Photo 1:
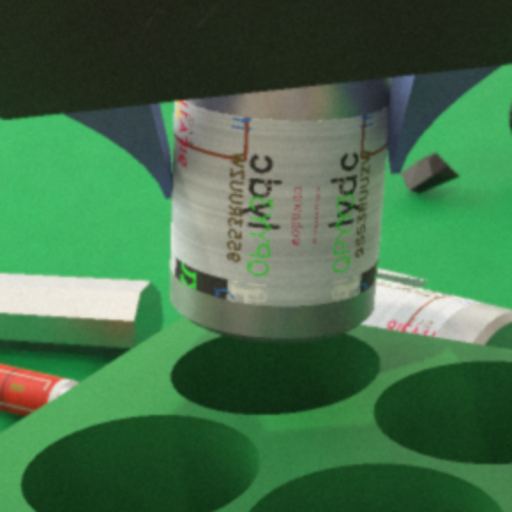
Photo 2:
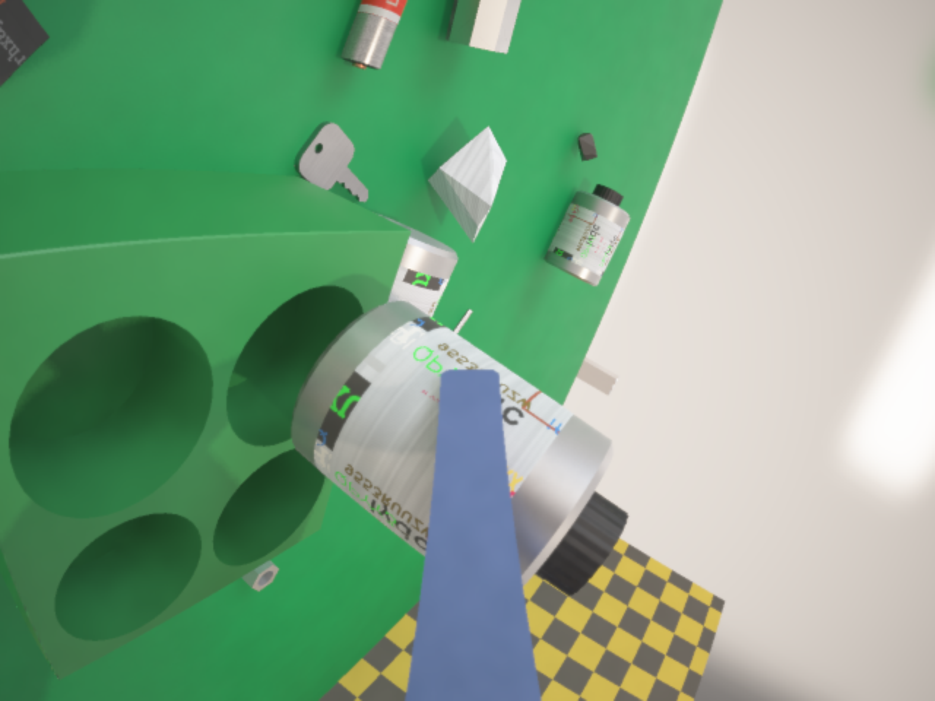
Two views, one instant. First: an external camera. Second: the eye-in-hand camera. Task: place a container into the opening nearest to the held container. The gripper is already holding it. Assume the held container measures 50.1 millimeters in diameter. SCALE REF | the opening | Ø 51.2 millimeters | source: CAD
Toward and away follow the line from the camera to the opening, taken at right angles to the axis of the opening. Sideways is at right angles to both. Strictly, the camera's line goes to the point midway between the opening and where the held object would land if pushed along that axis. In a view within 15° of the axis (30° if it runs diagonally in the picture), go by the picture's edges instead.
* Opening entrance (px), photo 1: (275, 367)
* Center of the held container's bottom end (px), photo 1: (271, 305)
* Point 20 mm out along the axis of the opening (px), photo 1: (269, 291)
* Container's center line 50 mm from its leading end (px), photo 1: (282, 106)
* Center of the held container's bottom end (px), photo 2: (353, 376)
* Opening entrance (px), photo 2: (301, 370)
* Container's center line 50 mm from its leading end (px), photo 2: (505, 489)
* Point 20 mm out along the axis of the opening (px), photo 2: (352, 408)
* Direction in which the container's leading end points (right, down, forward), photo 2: [-0.80, -0.55, 0.25]
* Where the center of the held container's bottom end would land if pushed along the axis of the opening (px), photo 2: (321, 353)
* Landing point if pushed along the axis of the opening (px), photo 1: (275, 354)
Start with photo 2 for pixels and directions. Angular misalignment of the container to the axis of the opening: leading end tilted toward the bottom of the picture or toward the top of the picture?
Up
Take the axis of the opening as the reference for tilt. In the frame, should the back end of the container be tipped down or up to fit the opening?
up
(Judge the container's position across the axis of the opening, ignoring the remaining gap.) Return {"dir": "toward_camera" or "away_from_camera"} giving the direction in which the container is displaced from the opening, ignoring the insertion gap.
{"dir": "away_from_camera"}
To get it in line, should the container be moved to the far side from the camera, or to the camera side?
To the camera side, 3 mm.
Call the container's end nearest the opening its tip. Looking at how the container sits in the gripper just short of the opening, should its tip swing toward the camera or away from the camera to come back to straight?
Its tip should swing 6° away from the camera.
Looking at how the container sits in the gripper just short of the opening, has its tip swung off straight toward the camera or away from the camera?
Its tip has swung 6° toward the camera.
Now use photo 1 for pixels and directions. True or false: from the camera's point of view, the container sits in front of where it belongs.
False
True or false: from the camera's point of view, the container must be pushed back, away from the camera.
False
